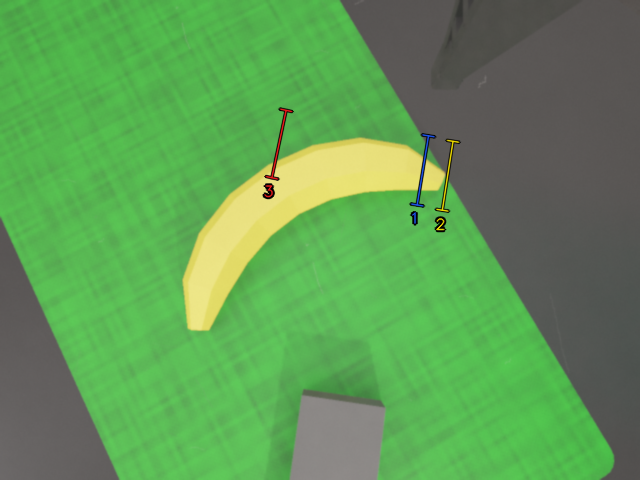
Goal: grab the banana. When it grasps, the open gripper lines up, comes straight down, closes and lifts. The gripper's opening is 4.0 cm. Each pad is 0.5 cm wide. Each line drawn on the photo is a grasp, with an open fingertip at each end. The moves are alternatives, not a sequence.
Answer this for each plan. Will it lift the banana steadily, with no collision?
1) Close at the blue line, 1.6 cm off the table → No.
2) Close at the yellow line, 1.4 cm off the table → No.
